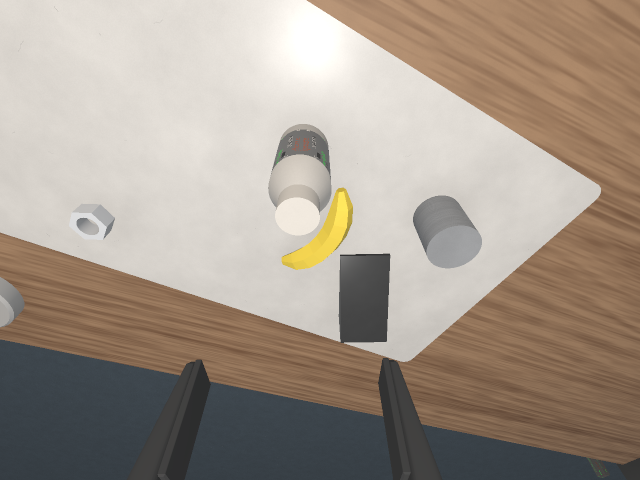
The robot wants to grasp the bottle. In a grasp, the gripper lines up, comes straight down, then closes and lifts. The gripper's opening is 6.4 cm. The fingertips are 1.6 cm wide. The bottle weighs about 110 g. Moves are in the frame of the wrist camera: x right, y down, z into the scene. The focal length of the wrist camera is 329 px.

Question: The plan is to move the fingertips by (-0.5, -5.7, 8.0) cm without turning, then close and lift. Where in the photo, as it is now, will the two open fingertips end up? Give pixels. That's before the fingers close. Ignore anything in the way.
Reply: (243, 225) and (347, 225)

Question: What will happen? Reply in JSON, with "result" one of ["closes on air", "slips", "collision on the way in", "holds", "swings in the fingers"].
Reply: {"result": "closes on air"}

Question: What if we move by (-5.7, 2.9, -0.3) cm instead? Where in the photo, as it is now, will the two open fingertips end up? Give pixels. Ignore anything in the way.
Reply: (43, 457) and (221, 455)

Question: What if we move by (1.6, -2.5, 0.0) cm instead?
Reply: (248, 303) and (421, 301)

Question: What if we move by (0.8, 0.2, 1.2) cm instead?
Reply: (237, 365) and (395, 364)

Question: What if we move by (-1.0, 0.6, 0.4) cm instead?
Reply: (185, 382) and (353, 381)

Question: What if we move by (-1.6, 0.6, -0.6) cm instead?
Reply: (156, 395) and (338, 394)

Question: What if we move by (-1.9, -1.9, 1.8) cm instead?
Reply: (175, 310) and (326, 308)
